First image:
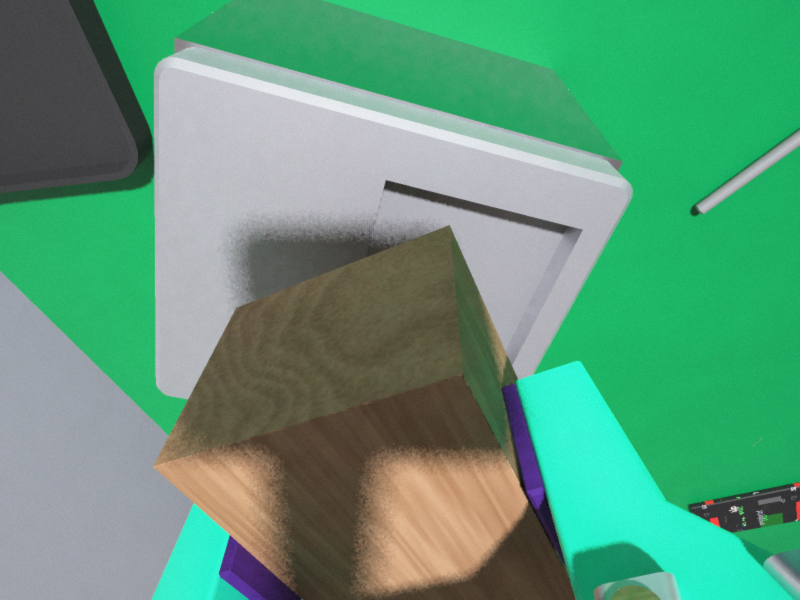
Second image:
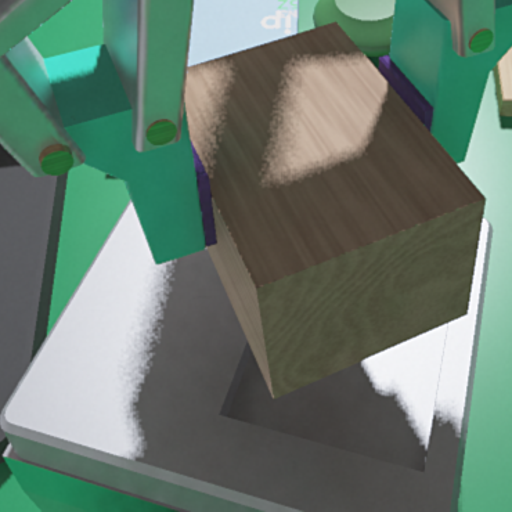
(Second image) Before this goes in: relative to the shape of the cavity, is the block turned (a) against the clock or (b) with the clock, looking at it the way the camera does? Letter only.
a
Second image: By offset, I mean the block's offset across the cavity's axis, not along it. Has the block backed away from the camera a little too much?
Yes
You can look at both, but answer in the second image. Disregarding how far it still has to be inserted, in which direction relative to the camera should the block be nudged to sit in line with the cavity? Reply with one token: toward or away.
toward
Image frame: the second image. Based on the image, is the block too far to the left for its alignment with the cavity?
Yes
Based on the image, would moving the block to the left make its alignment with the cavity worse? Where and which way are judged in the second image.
Yes
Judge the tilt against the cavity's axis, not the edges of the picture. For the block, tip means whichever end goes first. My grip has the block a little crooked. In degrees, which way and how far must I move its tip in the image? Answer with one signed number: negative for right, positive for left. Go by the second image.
3°
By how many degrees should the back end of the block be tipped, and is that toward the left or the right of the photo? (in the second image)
3°, toward the right.
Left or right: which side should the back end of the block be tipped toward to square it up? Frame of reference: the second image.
Right
